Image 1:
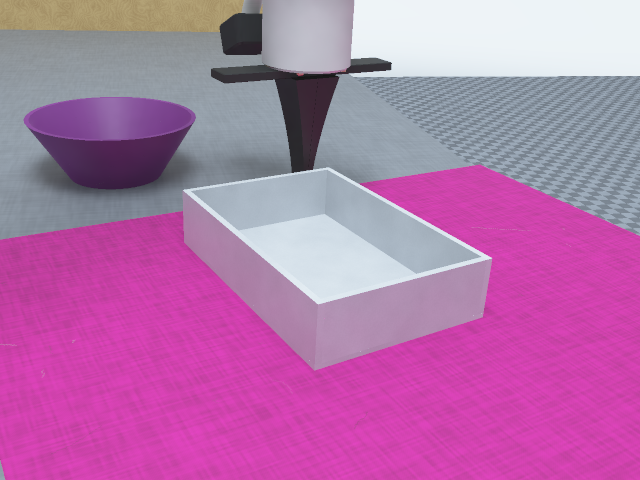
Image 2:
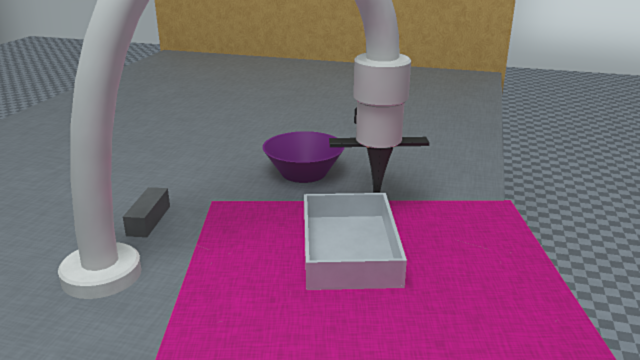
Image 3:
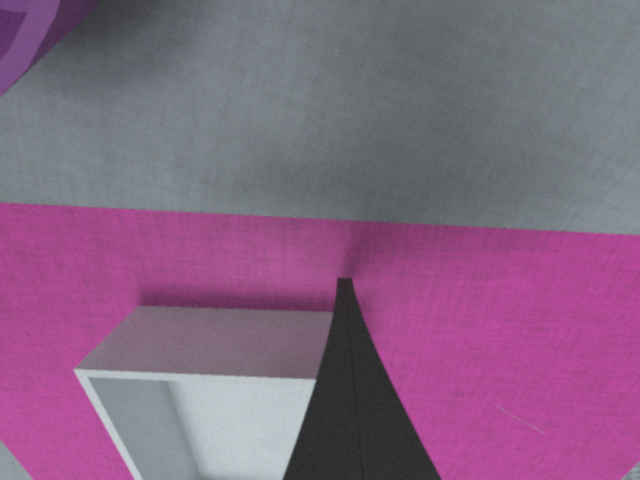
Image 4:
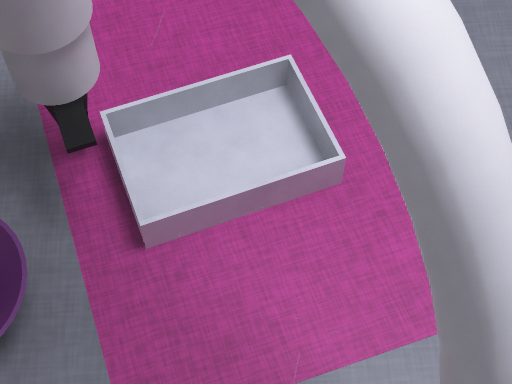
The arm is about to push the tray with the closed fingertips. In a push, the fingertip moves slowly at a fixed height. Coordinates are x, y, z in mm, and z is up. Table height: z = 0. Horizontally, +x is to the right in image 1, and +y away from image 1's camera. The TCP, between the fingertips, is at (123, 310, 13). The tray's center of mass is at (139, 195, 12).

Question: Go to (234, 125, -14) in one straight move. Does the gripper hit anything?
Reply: Yes
